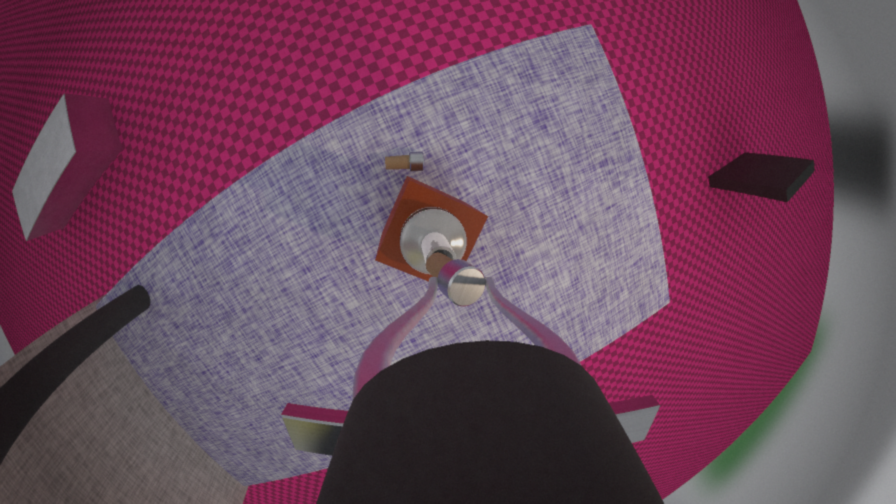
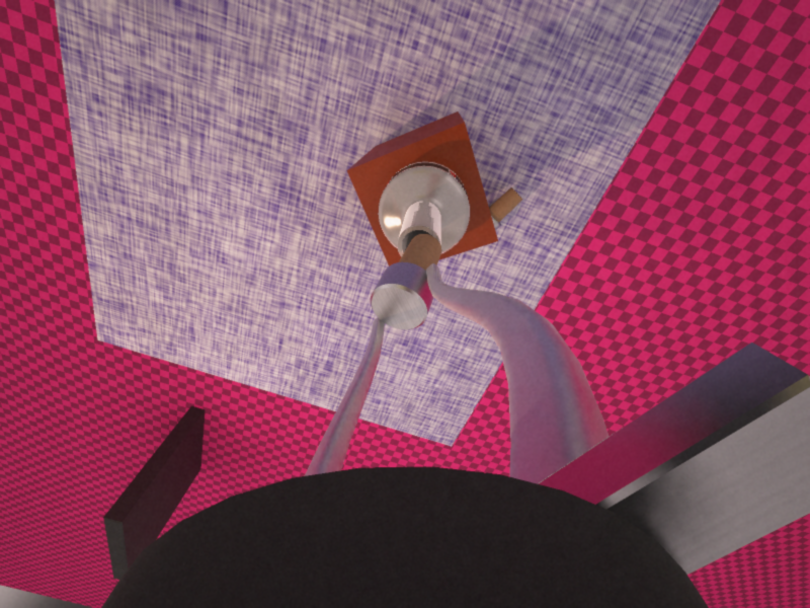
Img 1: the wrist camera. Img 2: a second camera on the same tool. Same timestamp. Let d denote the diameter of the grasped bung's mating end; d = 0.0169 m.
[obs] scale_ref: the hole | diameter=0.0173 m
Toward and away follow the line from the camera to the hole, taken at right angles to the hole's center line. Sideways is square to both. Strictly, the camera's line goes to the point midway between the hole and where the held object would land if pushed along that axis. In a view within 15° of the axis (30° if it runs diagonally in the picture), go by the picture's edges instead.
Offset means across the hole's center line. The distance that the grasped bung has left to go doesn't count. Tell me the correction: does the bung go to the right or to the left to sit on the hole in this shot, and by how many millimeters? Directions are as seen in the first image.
To the right, 4 millimeters

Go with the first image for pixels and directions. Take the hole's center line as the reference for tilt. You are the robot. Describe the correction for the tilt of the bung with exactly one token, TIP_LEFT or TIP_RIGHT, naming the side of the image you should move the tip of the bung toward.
TIP_RIGHT

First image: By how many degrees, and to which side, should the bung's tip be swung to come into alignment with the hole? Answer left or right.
14.9 degrees, right

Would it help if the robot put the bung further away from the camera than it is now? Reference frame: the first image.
Yes

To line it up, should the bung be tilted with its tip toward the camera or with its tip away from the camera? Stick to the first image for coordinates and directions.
Tilt it 6.5° with its tip away from the camera.

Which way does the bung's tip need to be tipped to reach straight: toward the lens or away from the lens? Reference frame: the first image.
Away from the lens, by 6.5°.
